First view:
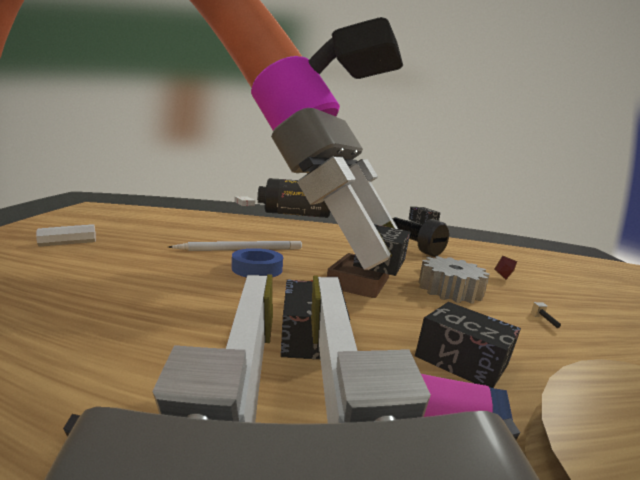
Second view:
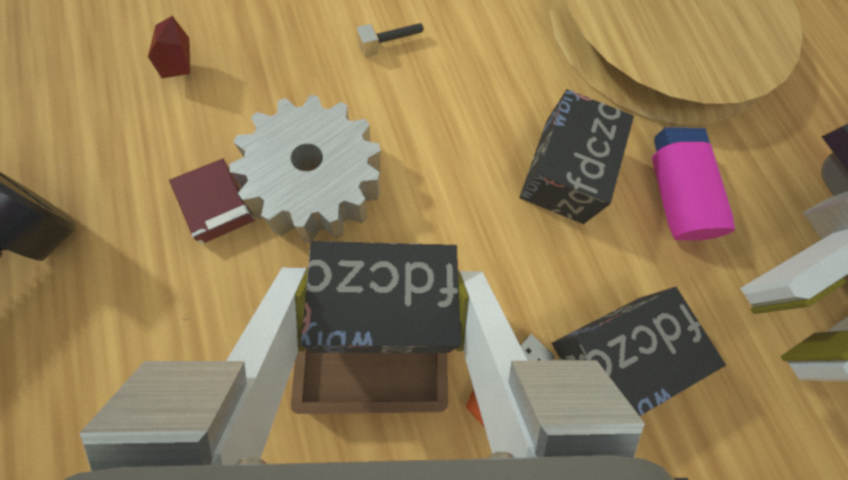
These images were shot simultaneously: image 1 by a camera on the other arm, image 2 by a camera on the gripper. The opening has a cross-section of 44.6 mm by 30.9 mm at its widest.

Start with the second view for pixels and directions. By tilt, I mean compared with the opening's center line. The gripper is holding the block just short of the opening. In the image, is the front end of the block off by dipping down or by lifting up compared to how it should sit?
down
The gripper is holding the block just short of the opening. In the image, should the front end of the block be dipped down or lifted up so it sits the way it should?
up
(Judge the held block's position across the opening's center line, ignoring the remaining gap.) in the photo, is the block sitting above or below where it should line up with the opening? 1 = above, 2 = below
1
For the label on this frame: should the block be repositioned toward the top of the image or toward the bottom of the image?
Bottom
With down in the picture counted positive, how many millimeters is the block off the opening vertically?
-14.8 mm
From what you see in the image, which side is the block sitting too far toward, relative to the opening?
The right
